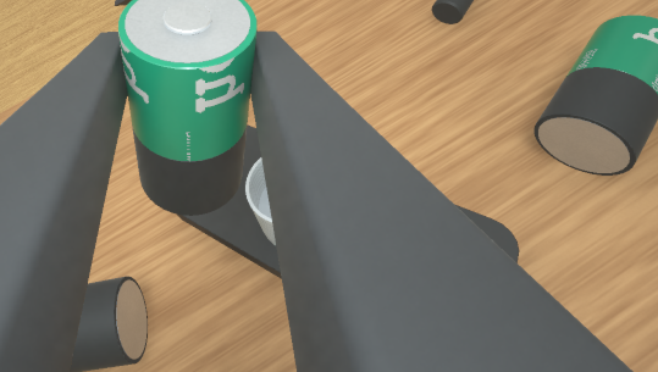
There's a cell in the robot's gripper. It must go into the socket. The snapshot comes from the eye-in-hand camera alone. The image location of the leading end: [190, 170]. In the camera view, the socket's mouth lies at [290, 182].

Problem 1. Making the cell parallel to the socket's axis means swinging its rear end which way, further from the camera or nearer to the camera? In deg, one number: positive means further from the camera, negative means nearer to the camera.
+7
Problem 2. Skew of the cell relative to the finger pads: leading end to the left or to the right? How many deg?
0°
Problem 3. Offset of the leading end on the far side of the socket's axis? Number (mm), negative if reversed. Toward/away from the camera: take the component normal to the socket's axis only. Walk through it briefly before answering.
Leading end at [190, 170], socket at [290, 182]
Gap along the axis ≈ 51.7 mm
Pushed straight in, it lands at [236, 245]
Its miss has a component of 32.7 px nearer to the camera
Scale that way ≈ 2.19 px/mm
Offset = 32.7 / 2.19 = 14.9 mm
Answer: -14.9
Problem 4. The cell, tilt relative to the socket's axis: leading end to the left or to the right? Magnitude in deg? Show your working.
Leading end at [190, 170]
50 mm back along its center line: [188, 54]
If it were straight, that would be at [124, 61]
The difference has a component of 60.8 px to the right
At about 3.92 px/mm, that's 60.8 / 3.92 = 15.5 mm
Its rear end leans asin(15.5 / 50) = 18° that way, so its leading end points to the left
Answer: Left, 18°
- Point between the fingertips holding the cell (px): [189, 57]
